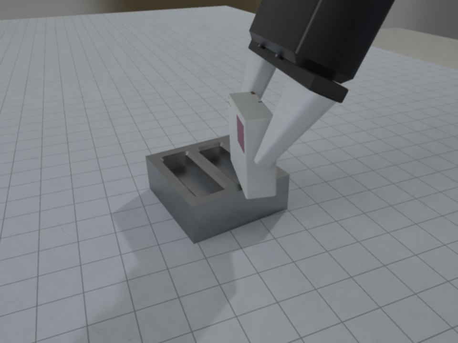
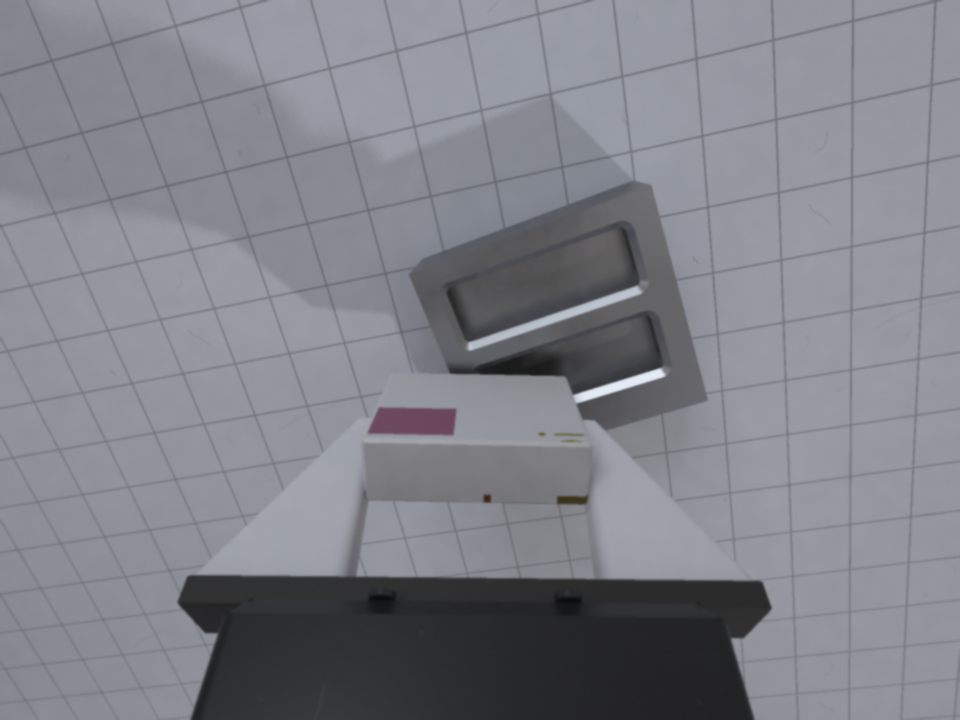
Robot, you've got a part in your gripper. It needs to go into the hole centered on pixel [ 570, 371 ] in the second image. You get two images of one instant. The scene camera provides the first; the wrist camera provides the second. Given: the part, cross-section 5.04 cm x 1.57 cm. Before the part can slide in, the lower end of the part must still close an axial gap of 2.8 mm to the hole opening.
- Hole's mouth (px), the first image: (228,161)
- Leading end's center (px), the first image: (251,176)
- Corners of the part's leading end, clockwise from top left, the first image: (231,160), (254,158), (274,196), (247,199)
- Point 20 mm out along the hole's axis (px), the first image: (228,131)
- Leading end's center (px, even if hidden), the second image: (478,399)
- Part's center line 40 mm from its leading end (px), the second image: (476,469)
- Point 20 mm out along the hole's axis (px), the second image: (576,399)
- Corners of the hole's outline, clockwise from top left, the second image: (476,372), (651,315), (666,369), (496,421)
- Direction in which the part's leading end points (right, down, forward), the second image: [0.01, -0.33, 0.95]
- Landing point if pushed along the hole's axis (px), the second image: (478,395)
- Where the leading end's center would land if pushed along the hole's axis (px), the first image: (251,180)
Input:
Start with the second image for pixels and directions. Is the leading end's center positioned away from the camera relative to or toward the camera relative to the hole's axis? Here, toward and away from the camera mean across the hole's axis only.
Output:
Away
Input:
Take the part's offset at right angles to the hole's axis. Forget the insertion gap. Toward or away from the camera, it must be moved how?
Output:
Toward the camera
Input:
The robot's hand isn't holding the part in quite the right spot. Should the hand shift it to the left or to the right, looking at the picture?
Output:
It should shift it to the right.
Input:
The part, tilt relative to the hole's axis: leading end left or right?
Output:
Left
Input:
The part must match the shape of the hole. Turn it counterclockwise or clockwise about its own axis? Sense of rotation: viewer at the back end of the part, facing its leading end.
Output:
Counterclockwise
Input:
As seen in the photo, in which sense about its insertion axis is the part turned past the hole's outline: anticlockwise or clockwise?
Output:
clockwise
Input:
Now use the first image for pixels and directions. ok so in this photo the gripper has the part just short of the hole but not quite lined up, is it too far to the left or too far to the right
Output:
too far to the right
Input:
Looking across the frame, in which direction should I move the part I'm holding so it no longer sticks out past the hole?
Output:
To the left.
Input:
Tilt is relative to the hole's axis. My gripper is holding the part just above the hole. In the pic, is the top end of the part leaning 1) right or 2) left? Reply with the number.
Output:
2
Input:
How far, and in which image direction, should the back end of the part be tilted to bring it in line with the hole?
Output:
2° to the right
